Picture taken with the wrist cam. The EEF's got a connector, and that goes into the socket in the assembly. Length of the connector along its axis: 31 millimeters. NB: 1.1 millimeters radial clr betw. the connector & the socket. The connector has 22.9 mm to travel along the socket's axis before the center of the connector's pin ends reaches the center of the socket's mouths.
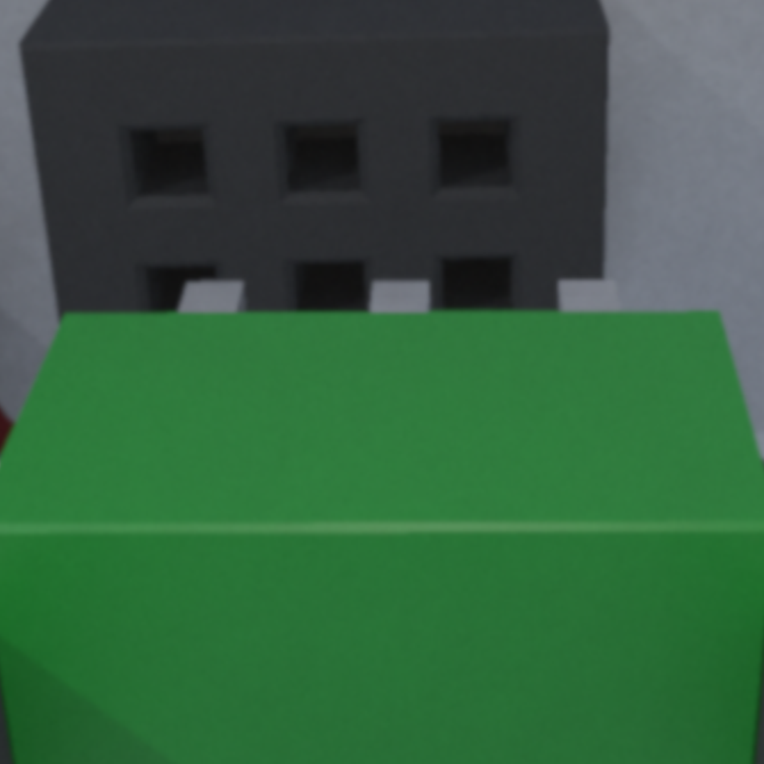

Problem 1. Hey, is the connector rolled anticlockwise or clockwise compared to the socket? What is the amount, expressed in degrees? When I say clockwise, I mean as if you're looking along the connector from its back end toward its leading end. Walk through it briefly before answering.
Across its leading end, its midline runs from [197, 384] to [610, 382]
Matched to the socket, that would run from [197, 386] to [611, 380]
So it's rolled about 1° clockwise
So: clockwise, 1°
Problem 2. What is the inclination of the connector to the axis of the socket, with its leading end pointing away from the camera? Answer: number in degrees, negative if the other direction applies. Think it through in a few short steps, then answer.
If it were straight, the connector would be seen about 32° from end-on
It's seen about 33° from end-on
Its back end leans 33 - 32 = 1° further from the camera, so its leading end points nearer to the camera
So: -1
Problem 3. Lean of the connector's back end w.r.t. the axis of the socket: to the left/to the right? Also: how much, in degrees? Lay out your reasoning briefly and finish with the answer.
Leading end at [403, 383]
30 mm back along its center line: [383, 713]
If it were straight, that would be at [398, 705]
The difference has a component of 15.1 px to the left
At about 20.15 px/mm, that's 15.1 / 20.15 = 0.7 mm
Its back end leans asin(0.7 / 30) = 1° that way, so its leading end points to the right
So: left, 1°
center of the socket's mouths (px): [326, 231]
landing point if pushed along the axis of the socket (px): [406, 231]
